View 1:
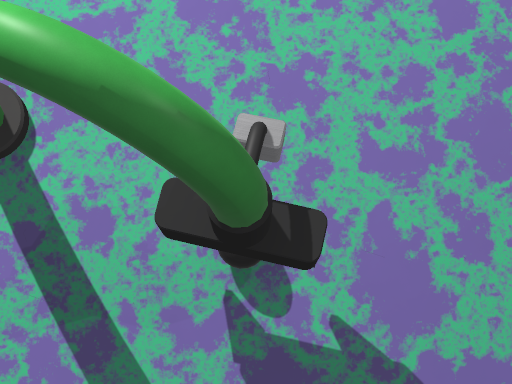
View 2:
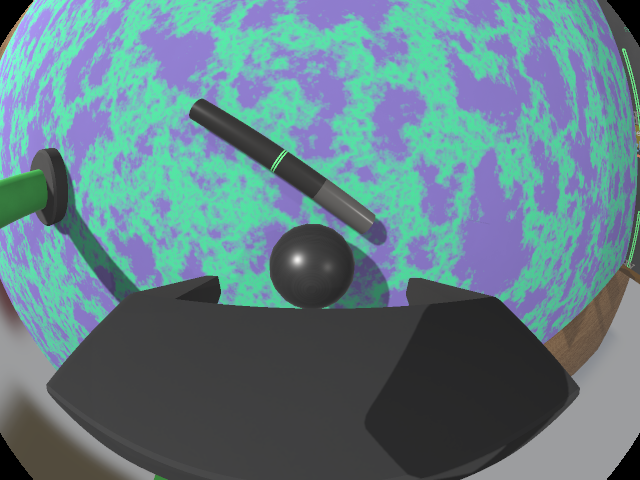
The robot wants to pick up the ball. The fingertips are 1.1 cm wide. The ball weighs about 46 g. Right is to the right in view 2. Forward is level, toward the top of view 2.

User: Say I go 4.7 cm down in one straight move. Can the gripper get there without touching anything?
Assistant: No.
